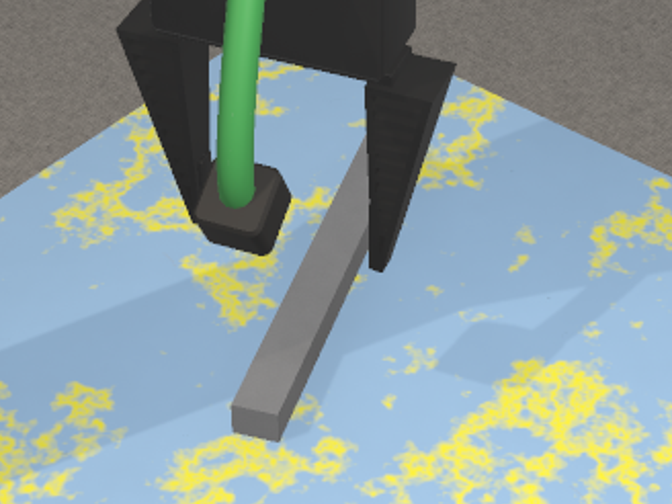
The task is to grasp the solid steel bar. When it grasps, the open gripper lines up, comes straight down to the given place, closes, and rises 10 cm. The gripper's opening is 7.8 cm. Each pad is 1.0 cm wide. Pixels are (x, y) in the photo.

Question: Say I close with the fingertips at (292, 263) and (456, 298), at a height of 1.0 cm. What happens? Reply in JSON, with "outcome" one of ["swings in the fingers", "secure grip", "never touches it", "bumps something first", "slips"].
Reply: {"outcome": "secure grip"}
